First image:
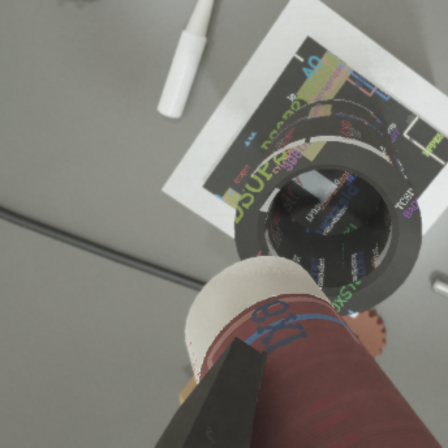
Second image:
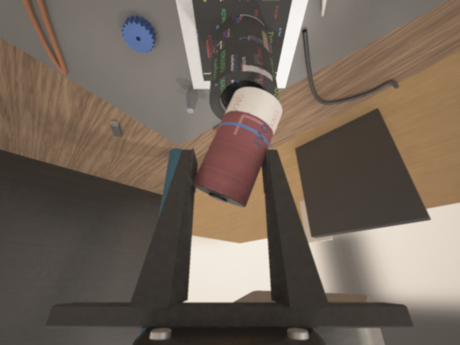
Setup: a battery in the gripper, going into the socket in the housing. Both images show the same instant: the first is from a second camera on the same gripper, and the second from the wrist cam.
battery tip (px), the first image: (254, 317)
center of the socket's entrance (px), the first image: (328, 232)
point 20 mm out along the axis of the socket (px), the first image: (325, 278)
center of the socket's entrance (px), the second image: (243, 102)
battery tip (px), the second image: (257, 105)
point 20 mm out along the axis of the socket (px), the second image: (244, 127)
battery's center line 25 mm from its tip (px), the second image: (239, 148)
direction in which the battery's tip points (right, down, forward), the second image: [0.38, -0.89, 0.23]
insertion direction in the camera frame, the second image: [0.00, -0.88, 0.48]
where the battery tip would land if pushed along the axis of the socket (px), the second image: (255, 80)
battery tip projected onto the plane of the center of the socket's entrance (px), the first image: (268, 269)
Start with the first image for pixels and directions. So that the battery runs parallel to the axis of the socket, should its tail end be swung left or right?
left
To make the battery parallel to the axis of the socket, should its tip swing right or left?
right
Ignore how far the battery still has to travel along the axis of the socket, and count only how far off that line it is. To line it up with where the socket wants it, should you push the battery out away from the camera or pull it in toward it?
Pull in
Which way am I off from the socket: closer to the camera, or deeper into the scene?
Deeper into the scene.
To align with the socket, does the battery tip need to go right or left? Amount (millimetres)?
12 mm right
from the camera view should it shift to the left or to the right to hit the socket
to the right
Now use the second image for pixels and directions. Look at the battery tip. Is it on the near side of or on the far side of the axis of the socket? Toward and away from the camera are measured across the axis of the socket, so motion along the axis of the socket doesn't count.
near side
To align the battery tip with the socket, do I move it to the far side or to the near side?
far side
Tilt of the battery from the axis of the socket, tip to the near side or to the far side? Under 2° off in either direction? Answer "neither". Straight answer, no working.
near side
